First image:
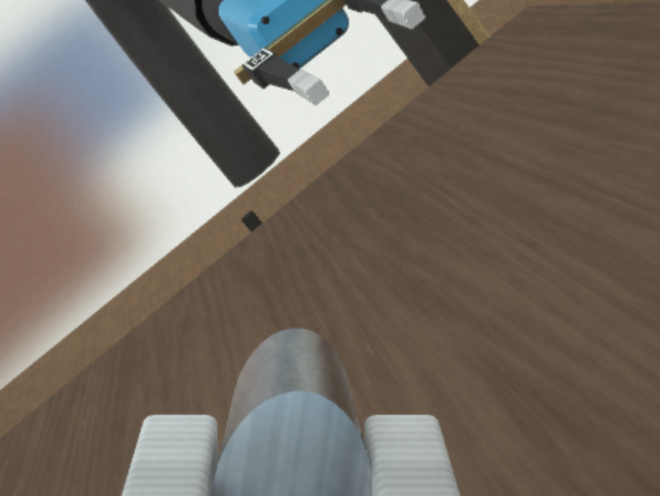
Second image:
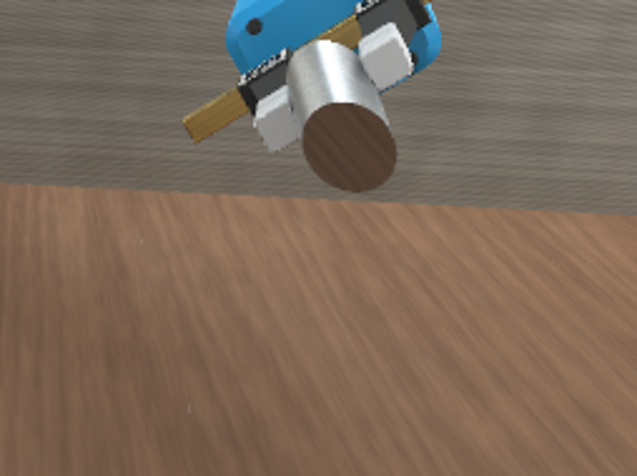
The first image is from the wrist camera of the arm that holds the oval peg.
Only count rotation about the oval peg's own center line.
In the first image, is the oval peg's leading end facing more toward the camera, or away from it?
Away
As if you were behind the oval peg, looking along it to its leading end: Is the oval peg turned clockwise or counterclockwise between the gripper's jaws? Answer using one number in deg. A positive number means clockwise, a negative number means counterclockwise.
8
